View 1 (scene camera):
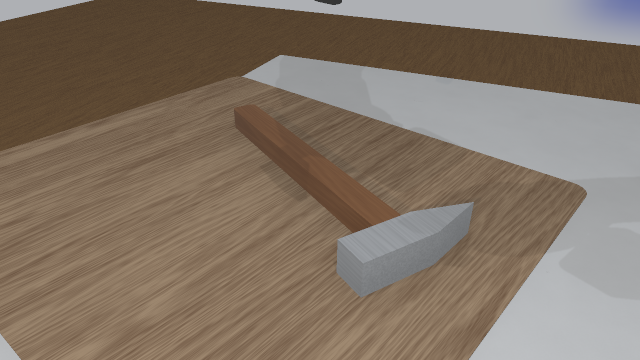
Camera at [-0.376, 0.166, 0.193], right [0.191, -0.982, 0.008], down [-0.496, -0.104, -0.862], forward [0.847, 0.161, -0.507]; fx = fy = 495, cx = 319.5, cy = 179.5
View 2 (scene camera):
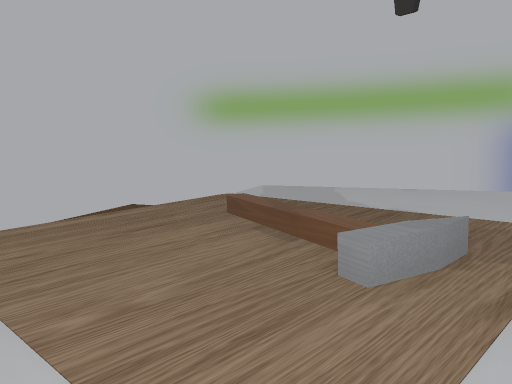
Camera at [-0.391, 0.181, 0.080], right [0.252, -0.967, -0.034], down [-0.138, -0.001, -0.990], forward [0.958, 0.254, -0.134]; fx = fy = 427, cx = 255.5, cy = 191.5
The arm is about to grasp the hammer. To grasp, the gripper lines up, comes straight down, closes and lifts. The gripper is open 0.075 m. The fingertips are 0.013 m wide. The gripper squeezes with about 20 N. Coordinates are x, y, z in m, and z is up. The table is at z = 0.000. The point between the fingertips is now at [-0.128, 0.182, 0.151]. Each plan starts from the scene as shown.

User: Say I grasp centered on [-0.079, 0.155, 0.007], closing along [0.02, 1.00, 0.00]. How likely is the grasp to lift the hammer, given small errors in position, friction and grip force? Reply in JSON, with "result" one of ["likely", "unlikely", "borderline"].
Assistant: {"result": "unlikely"}

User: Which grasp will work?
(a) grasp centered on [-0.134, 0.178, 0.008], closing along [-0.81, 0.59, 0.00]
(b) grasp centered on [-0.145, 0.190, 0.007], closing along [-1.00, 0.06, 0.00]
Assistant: (a)

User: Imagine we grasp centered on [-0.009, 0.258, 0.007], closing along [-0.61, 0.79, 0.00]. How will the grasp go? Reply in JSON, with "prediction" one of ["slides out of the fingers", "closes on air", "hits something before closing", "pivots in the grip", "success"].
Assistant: {"prediction": "pivots in the grip"}

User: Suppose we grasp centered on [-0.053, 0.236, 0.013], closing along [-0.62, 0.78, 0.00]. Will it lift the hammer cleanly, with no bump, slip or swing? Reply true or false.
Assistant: false

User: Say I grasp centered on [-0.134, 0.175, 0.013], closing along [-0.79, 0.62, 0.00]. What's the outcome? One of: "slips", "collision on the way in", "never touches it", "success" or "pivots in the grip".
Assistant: success
